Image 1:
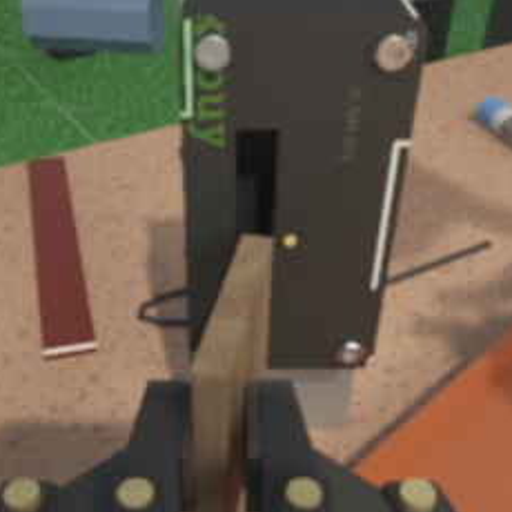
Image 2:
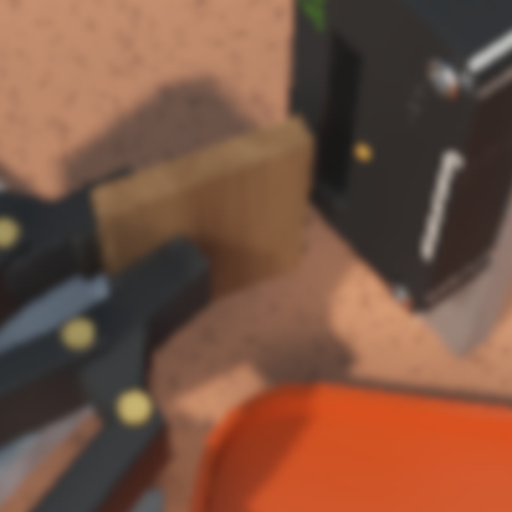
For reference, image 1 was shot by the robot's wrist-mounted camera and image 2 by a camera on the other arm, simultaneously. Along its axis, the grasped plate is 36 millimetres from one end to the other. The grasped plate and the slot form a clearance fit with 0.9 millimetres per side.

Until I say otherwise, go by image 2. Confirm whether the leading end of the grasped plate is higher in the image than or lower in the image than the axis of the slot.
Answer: lower
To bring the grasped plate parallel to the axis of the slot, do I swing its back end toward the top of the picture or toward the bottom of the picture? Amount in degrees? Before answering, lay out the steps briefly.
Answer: Leading end at x=300, y=196
30 mm back along its center line: x=139, y=257
If it were straight, that would be at x=159, y=289
The difference has a component of 37.5 px toward the top of the picture
At about 6.0 px/mm, that's 37.5 / 6.0 = 6.2 mm
Its back end leans asin(6.2 / 30) = 12° that way, so its leading end points toward the bottom of the picture
So: 12° down
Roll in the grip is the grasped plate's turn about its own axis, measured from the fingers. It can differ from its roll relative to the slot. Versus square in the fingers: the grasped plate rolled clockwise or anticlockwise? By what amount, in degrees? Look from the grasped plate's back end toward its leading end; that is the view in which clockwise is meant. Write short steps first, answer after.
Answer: Across its leading end, its midline runs from x=294, y=184 to x=307, y=208
Square in the fingers, that would run from x=294, y=184 to x=307, y=208
So it's rolled about 0°
So: 0°
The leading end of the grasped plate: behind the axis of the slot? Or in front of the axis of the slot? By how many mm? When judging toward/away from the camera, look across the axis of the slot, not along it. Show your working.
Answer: Image 2: leading end at x=300, y=196, slot at x=337, y=123
Image 1: leading end at x=254, y=328, slot at x=254, y=240
Let g be the gap along the axis, d the offset away from image 2's camera, and s the offset downward in image 2
s ≈ 6.9 mm
In image 2 it looks 12.1 mm out along the axis: 0.92 g + 0.4 d - 0.01 s = 12.1
In image 1 it looks -1.1 mm across the axis (right is positive): -0.5 d + 0.86 s = -1.1
Solving: g = 7.1 mm, d = 14.1 mm
So: 14.1 mm behind
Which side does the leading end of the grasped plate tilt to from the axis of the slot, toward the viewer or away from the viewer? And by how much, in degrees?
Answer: 6° toward
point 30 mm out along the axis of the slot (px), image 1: x=261, y=346
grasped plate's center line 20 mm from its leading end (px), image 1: x=231, y=401
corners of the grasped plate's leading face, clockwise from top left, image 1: x=243, y=233, x=273, y=237, x=263, y=407, x=238, y=403
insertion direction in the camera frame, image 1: [0.00, -0.60, 0.80]
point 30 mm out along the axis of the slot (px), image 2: x=190, y=218
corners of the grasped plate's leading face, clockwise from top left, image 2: x=298, y=114, x=313, y=140, x=302, y=266, x=290, y=243
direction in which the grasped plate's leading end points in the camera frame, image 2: [0.90, -0.32, 0.29]
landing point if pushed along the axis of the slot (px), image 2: x=333, y=175
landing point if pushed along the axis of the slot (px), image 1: x=252, y=305
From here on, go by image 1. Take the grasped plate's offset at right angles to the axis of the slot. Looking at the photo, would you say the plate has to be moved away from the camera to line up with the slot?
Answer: No
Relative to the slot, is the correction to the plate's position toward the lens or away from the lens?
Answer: Toward the lens
